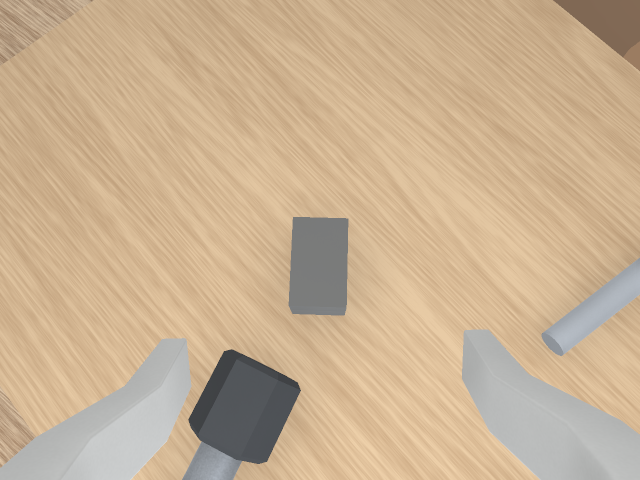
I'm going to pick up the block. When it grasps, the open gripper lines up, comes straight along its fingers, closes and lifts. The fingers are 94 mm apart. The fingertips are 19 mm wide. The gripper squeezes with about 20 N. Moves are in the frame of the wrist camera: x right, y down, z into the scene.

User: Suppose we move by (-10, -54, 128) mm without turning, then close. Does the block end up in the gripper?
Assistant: Yes.

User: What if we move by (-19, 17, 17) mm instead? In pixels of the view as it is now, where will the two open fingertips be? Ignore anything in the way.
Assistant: (150, 397) and (400, 390)

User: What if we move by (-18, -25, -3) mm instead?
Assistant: (133, 292) and (410, 284)

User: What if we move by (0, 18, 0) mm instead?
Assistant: (188, 416) and (462, 408)

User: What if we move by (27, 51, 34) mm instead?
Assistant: (276, 467) and (506, 460)

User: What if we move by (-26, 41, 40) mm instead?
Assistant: (149, 440) and (374, 433)

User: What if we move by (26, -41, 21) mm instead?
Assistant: (270, 243) and (516, 235)

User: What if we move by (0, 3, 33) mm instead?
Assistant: (209, 351) and (440, 344)
